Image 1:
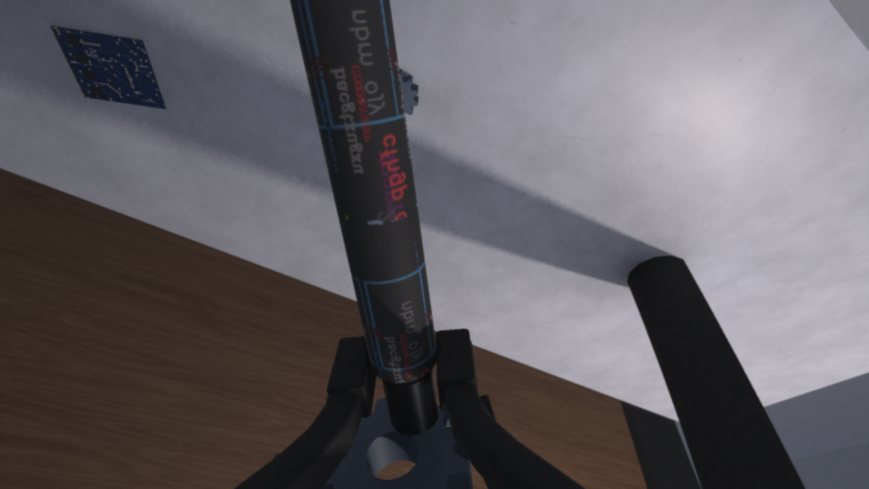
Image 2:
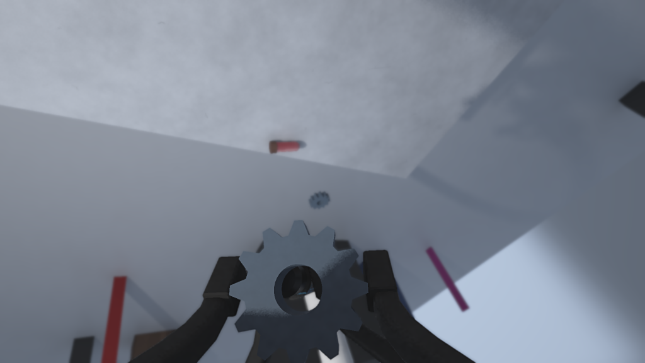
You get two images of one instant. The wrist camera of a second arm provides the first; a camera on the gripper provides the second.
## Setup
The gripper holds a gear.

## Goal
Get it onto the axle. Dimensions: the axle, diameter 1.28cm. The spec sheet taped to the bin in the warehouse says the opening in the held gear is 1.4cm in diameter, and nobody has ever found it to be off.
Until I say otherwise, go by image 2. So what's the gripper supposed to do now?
Shift the gear 0.0077 m to the left and 0.0029 m toward the top of the picture. Then slide it straight on.
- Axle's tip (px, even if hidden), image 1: (415, 420)
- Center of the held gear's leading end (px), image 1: (392, 453)
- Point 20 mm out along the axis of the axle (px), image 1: (424, 471)
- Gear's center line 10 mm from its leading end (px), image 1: (398, 479)
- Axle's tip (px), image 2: (283, 278)
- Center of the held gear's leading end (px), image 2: (302, 288)
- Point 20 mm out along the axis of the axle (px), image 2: (269, 278)
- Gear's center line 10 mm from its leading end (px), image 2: (298, 288)
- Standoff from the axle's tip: 0.0057 m
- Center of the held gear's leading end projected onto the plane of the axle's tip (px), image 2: (305, 287)
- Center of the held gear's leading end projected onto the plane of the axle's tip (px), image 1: (388, 438)
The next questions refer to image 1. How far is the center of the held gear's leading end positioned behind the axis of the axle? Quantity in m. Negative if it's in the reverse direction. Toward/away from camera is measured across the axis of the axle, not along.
-0.0033
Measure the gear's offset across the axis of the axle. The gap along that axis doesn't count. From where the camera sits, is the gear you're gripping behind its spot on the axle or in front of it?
In front
